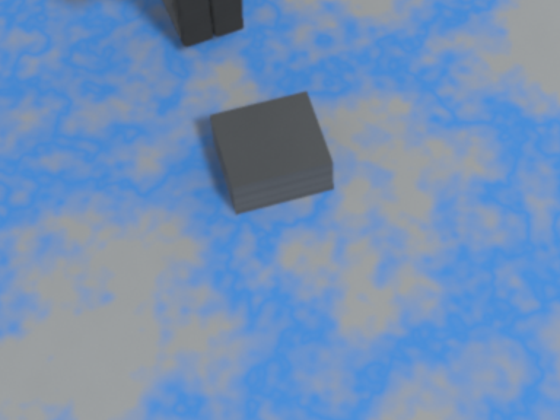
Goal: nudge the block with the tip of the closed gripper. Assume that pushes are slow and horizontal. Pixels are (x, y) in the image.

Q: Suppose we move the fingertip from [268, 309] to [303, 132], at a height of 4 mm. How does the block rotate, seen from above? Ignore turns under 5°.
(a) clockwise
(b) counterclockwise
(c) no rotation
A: b
